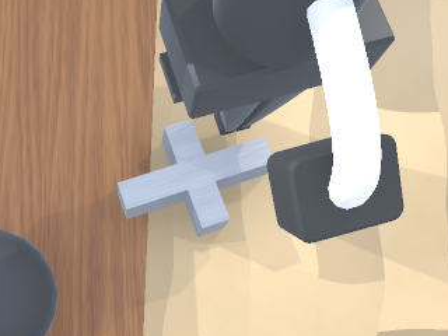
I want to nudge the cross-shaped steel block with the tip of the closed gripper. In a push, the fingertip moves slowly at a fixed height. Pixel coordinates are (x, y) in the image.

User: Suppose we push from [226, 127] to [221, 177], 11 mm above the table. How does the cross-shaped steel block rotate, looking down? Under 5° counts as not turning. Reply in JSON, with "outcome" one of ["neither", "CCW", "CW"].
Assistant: {"outcome": "CW"}
